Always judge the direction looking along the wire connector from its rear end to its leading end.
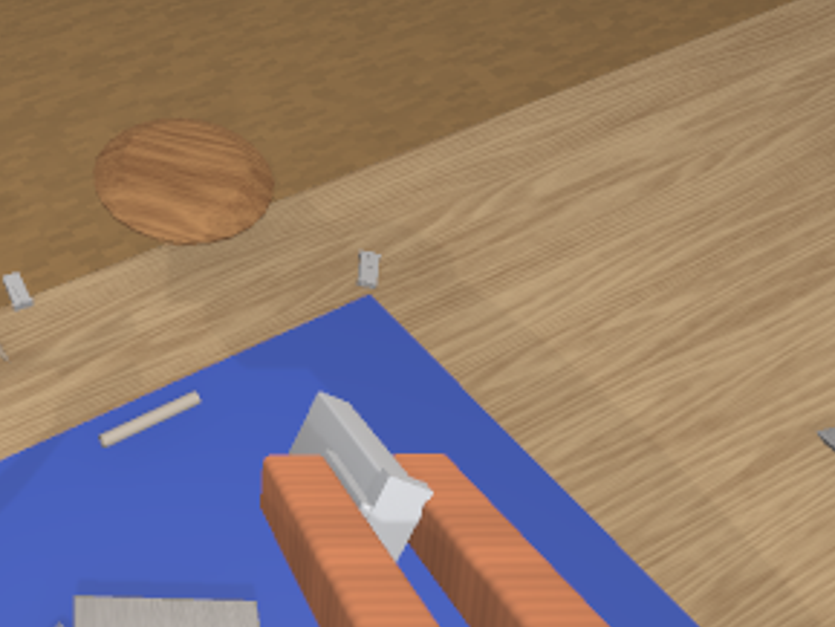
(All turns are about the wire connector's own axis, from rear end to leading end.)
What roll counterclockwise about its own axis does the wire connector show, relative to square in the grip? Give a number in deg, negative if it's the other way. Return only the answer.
-22
